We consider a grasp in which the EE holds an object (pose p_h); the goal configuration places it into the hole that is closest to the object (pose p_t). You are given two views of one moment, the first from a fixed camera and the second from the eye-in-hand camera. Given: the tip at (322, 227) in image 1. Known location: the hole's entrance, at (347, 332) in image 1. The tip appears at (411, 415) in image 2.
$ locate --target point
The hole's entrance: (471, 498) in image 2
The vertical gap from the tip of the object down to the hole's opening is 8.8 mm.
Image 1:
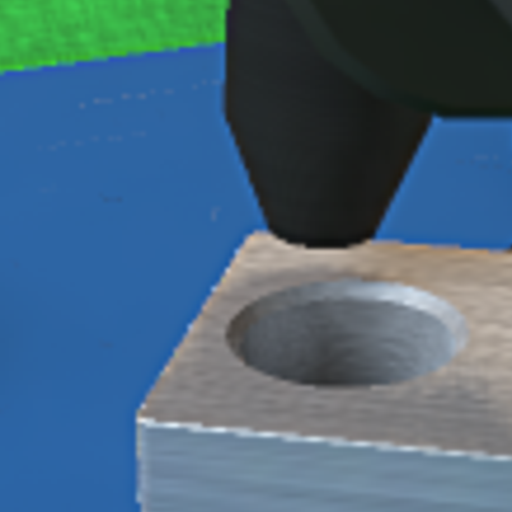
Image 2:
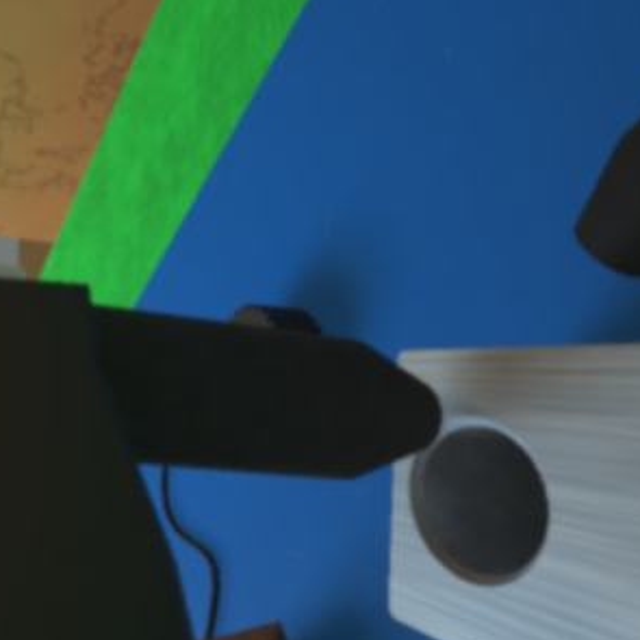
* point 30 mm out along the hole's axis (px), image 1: (344, 143)
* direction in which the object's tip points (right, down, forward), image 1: [-0.03, 0.91, 0.40]
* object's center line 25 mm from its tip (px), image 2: (316, 405)
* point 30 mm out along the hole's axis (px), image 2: (347, 492)
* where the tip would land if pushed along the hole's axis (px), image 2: (445, 418)
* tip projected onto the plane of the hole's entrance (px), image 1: (323, 280)
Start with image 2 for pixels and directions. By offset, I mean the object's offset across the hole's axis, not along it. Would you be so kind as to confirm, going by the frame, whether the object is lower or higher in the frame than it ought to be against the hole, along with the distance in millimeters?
Higher, 17 mm
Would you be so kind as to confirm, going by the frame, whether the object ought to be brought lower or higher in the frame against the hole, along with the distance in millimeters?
Lower, 17 mm
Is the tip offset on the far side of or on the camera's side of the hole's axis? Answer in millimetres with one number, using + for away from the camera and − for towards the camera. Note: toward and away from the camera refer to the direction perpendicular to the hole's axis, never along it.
6
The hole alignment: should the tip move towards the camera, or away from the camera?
towards
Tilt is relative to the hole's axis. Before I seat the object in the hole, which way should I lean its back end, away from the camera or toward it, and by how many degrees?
Away from the camera, by 4 degrees.
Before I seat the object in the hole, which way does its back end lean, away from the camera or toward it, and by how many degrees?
Toward the camera, by 4 degrees.
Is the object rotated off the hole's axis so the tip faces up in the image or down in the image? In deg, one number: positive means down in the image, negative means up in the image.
1
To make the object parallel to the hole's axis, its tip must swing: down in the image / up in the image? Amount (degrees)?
1 degree up
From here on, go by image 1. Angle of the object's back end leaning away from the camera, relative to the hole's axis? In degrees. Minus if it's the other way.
1
